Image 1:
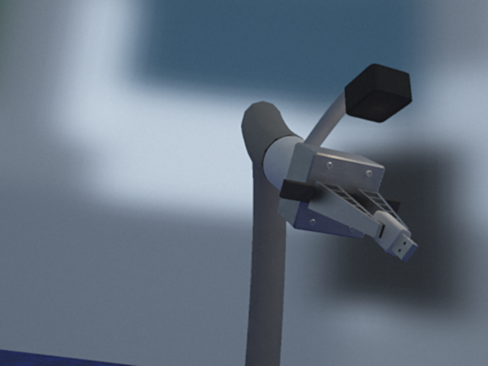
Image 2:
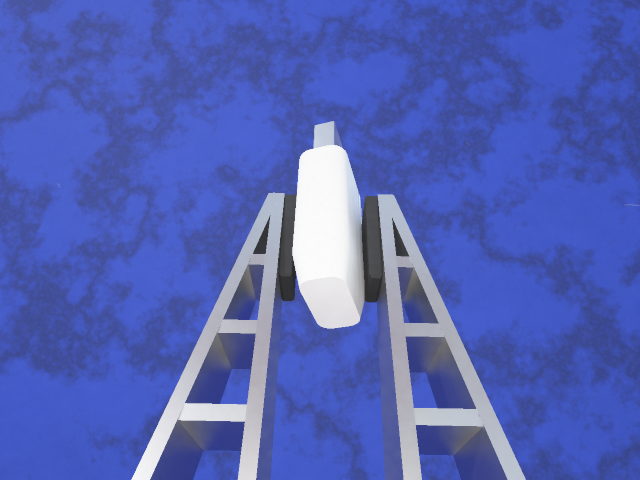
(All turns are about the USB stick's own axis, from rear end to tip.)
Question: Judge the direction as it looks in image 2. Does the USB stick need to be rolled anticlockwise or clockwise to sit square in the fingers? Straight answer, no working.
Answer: Clockwise
